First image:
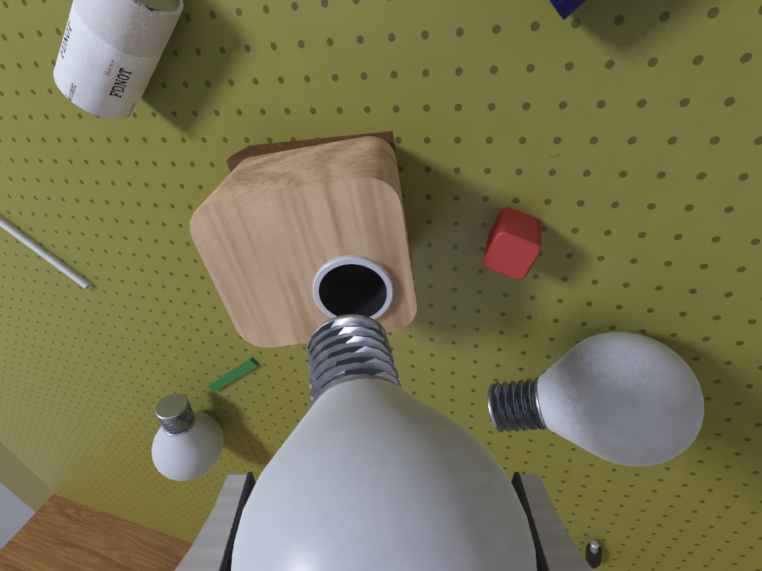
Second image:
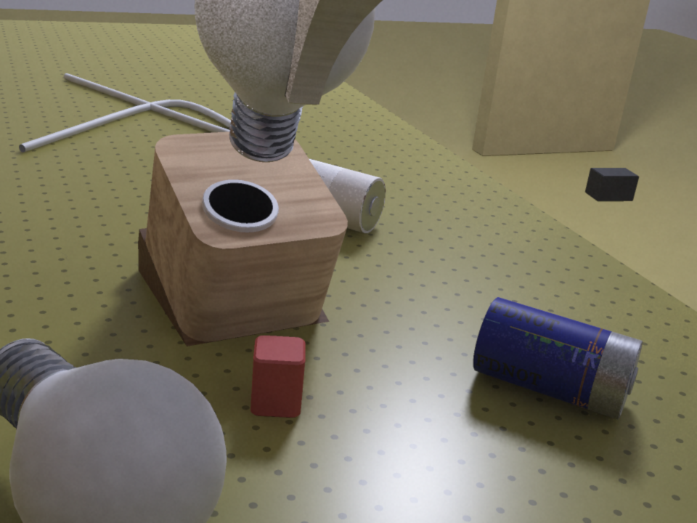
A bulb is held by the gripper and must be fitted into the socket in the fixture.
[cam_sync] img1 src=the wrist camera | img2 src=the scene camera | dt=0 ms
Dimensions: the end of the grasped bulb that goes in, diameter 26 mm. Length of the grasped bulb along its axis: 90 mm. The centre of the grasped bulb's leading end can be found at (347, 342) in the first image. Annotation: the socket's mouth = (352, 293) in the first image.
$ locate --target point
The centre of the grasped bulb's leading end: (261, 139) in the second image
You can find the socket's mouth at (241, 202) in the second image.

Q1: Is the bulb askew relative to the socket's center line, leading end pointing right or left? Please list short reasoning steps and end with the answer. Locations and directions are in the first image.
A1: Leading end at (347, 342)
50 mm back along its center line: (374, 499)
If it were straight, that would be at (332, 496)
The difference has a component of 43.5 px right
At about 4.5 px/mm, that's 43.5 / 4.5 = 9.7 mm
Its tail end leans asin(9.7 / 50) = 11° that way, so its leading end points left
Answer: Left
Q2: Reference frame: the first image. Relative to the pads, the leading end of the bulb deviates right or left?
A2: Left
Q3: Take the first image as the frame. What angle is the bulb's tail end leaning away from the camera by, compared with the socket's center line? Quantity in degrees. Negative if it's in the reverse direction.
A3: 2
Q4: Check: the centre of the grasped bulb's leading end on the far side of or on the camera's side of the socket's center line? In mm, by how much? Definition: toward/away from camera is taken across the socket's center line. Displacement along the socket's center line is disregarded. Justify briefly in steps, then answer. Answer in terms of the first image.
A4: The first image: leading end at (347, 342), socket at (352, 293)
The second image: leading end at (261, 139), socket at (241, 202)
Let g be the gap along the axis, d the offset away from the first image's camera, and s the offset to the right in the first image
s ≈ -0.1 mm
In the first image it looks 15.8 mm out along the axis: 0.58 g + 0.82 d = 15.8
In the second image it looks 25.4 mm out along the axis: 0.79 g - 0.1 d - 0.6 s = 25.4
Solving: g = 31.7 mm, d = -3.1 mm
Answer: Camera's side, 3.1 mm
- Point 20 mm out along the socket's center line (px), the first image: (349, 326)
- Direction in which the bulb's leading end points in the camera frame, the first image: [-0.19, -0.60, 0.78]
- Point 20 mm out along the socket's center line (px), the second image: (248, 163)
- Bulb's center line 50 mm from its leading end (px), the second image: (280, 36)
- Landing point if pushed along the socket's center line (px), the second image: (248, 203)
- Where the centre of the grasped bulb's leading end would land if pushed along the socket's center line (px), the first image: (353, 286)
